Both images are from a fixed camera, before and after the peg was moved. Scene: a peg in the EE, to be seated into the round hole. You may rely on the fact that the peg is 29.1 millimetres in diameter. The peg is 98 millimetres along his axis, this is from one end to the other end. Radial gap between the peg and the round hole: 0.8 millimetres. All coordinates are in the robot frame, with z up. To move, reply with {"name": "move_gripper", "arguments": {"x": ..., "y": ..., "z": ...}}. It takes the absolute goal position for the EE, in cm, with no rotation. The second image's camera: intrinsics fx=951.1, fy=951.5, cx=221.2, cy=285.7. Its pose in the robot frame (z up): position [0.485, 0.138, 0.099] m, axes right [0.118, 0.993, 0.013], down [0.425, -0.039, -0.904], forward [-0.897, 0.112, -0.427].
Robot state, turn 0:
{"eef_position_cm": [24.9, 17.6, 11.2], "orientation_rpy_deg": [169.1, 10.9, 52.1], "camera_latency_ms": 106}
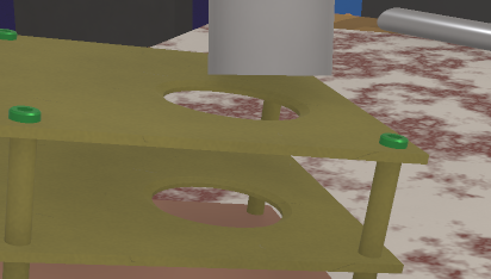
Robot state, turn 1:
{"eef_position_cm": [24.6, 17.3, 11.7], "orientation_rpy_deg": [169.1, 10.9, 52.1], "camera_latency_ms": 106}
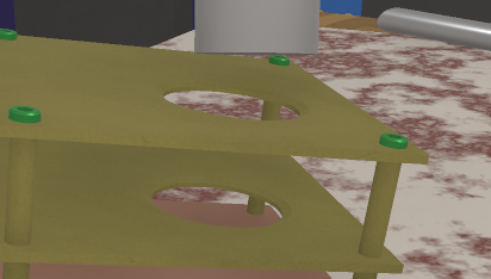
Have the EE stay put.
{"name": "move_gripper", "arguments": {"x": 24.6, "y": 17.3, "z": 11.7}}
